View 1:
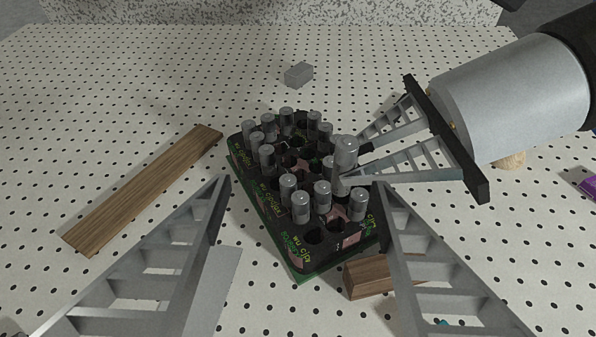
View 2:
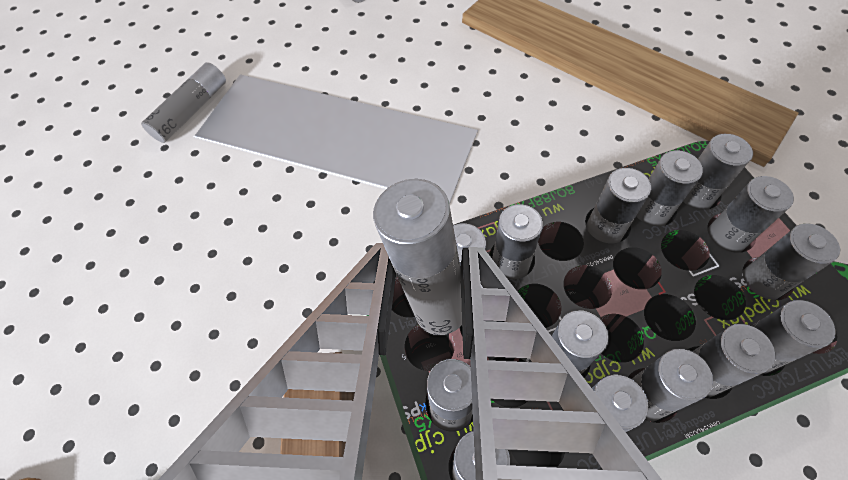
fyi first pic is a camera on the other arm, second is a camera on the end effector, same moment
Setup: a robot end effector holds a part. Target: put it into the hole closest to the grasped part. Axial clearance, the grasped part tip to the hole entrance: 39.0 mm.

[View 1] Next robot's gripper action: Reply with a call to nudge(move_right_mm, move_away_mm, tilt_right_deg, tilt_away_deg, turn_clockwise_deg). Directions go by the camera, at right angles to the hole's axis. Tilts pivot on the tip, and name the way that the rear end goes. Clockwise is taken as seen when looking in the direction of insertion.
nudge(-0.9, -4.8, -2, 6, 0)
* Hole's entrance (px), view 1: (335, 224)
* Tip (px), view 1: (340, 188)
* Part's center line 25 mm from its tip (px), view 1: (343, 167)
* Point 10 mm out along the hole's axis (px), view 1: (336, 217)
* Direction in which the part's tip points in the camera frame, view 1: [0.02, 0.59, 0.81]
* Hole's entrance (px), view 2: (429, 346)
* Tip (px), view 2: (441, 310)
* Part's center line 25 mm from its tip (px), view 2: (428, 269)
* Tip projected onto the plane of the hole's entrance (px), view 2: (442, 352)
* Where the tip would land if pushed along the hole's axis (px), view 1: (337, 219)

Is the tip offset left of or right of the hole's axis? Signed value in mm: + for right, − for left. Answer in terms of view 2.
4

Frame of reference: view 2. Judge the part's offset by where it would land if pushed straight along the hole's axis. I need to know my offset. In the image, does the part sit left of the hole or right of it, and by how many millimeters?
Right of it, 4 mm
